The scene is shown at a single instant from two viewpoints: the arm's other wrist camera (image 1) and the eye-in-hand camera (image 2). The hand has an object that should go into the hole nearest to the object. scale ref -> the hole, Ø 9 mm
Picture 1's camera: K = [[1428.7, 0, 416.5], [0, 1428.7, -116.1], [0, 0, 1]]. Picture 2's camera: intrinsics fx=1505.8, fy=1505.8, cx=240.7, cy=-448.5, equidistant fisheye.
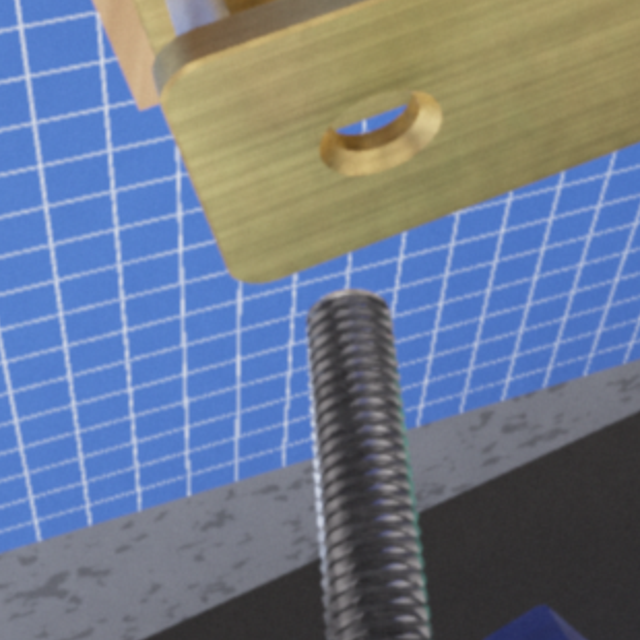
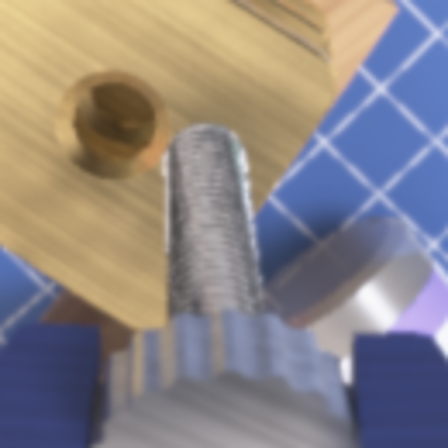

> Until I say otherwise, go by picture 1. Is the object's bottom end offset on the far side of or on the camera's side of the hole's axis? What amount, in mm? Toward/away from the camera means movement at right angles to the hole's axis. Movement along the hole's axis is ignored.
5.6 mm to the far side
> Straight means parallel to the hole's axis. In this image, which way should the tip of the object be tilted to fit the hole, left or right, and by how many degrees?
Left, 11 degrees
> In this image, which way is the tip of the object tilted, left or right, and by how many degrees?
Right, 11 degrees
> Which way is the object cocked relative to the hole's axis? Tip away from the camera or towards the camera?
away
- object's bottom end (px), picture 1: (348, 315)
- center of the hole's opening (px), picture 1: (381, 133)
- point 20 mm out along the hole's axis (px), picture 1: (457, 316)
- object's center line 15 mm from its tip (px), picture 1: (362, 466)
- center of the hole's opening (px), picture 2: (112, 125)
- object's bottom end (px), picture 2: (205, 156)
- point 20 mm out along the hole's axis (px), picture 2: (88, 178)
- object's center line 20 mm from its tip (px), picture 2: (212, 271)
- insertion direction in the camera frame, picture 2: [0.03, 0.12, 0.99]
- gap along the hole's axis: 12.9 mm
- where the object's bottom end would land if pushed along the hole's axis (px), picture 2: (211, 123)
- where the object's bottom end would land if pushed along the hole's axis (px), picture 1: (306, 199)
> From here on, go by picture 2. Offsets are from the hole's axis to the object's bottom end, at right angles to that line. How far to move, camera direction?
3.7 mm away from the camera.
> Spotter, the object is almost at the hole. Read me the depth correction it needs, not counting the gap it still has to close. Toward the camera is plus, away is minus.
-3.7 mm
